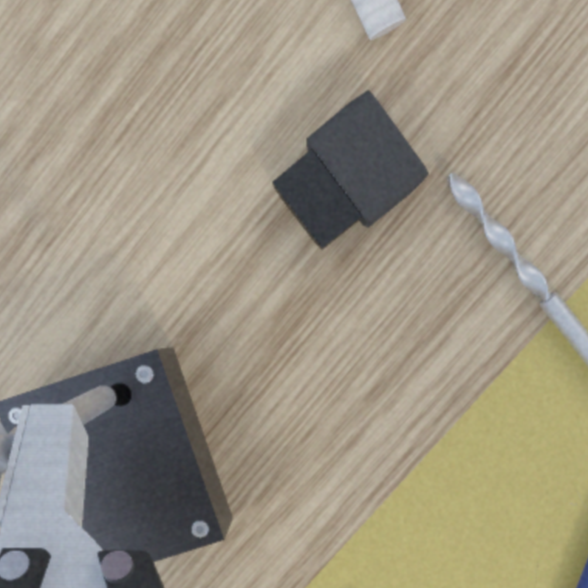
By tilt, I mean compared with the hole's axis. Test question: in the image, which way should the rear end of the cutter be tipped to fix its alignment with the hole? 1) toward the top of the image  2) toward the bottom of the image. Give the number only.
1

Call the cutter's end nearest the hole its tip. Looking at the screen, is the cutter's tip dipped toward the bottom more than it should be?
No

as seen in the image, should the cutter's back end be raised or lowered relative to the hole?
it should be raised.
